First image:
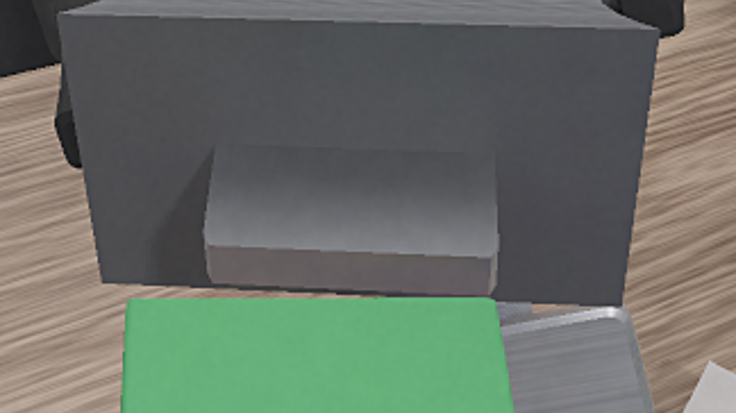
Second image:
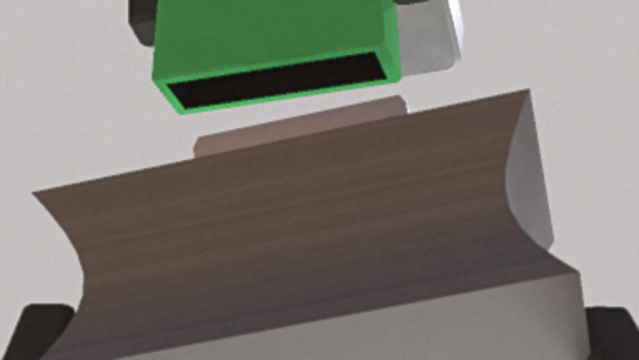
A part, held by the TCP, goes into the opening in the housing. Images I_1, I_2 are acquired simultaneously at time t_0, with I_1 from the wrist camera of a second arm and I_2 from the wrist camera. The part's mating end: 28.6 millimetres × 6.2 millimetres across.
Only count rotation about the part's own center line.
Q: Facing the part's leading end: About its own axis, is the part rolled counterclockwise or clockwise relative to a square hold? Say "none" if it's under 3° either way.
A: Clockwise
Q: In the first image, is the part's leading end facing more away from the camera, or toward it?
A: Toward
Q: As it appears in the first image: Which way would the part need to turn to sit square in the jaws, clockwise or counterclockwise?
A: Counterclockwise
